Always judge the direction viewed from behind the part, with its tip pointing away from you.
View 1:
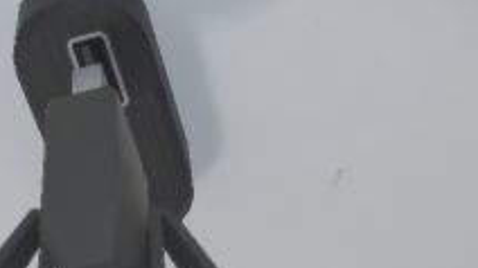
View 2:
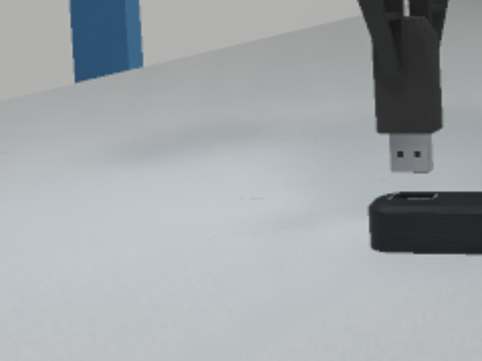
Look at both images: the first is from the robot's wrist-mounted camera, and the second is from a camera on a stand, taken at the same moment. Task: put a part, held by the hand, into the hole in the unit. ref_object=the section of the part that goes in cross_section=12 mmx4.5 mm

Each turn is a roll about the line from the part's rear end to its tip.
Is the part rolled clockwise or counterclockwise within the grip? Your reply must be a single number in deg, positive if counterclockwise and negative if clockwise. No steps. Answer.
17
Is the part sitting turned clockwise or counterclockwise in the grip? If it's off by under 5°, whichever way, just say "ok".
counterclockwise
